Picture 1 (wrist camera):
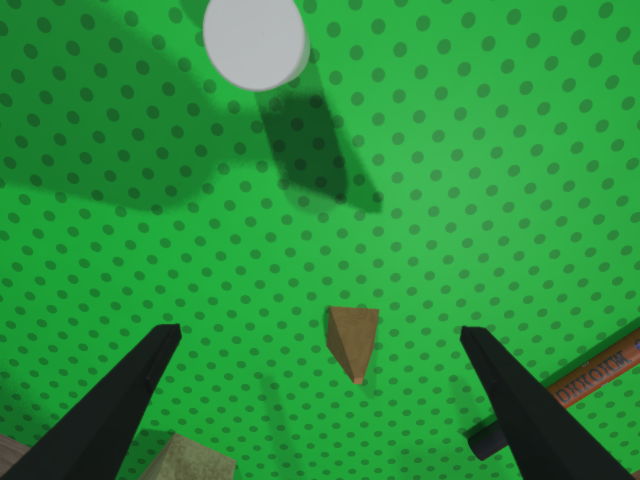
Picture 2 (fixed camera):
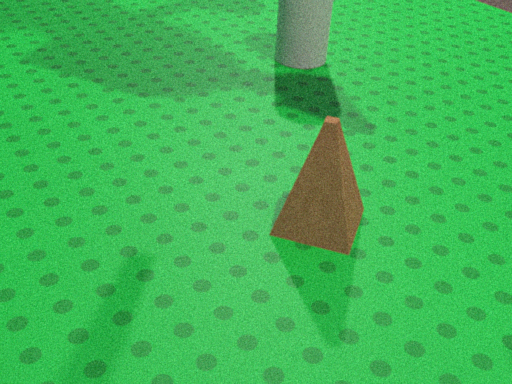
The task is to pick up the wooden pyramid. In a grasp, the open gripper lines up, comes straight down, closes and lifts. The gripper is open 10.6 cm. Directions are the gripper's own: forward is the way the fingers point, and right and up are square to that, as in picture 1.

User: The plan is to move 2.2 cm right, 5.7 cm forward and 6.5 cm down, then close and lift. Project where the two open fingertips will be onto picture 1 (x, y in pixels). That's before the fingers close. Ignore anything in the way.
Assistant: (266, 360) and (447, 361)

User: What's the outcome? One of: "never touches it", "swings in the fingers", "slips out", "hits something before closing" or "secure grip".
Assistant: secure grip

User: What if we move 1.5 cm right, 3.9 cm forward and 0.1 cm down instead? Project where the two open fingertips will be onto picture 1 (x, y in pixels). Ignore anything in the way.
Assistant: (240, 281) and (464, 283)

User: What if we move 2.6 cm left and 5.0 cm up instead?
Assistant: (79, 204) and (403, 207)
